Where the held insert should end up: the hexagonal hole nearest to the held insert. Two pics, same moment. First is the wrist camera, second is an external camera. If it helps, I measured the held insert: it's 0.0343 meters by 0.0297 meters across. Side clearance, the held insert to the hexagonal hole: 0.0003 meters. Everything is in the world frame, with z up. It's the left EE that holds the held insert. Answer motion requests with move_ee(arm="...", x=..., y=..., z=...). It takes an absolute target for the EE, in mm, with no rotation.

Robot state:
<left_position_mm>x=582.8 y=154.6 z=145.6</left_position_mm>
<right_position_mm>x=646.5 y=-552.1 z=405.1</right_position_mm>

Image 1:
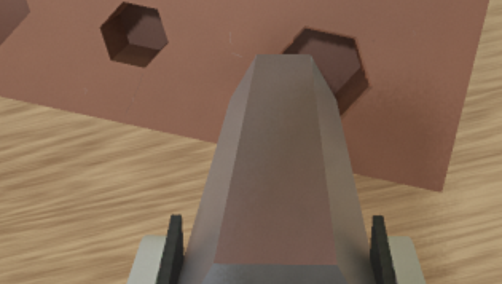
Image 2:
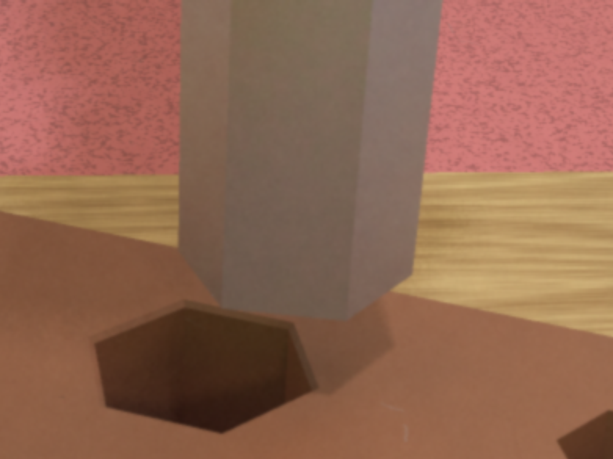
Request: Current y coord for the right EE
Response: -552.1 mm
